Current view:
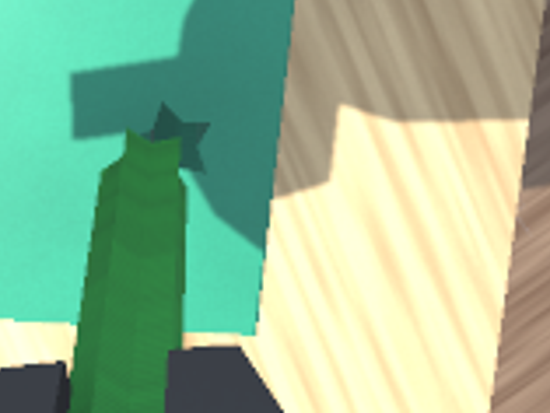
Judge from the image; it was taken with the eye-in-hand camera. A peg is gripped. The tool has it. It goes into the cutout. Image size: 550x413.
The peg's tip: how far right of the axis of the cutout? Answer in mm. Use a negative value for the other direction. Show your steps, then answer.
Tip at (146, 166), cutout at (171, 144)
Gap along the axis ≈ 5.0 mm
Pushed straight in, it lands at (147, 140)
Its miss has a component of 24.6 px left
Scale that way ≈ 7.1 px/mm
Offset = 24.6 / 7.1 = 3.5 mm
Answer: -3.5
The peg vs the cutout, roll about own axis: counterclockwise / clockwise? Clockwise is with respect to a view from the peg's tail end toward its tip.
Counterclockwise
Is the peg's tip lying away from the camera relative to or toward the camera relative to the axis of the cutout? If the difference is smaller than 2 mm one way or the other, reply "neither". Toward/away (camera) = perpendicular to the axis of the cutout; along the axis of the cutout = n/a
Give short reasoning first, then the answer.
Tip at (146, 166), cutout at (171, 144)
Gap along the axis ≈ 5.0 mm
Pushed straight in, it lands at (147, 140)
Its miss has a component of 4.8 px toward the camera
Scale that way ≈ 6.72 px/mm
Offset = 4.8 / 6.72 = 0.7 mm
Answer: neither
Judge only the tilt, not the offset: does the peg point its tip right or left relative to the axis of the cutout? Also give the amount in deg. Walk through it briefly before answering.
Tip at (146, 166)
30 mm back along its center line: (128, 384)
If it were straight, that would be at (142, 377)
The difference has a component of 14.7 px left
At about 9.75 px/mm, that's 14.7 / 9.75 = 1.5 mm
Its tail end leans asin(1.5 / 30) = 3° that way, so its tip points right
Answer: Right, 3 degrees
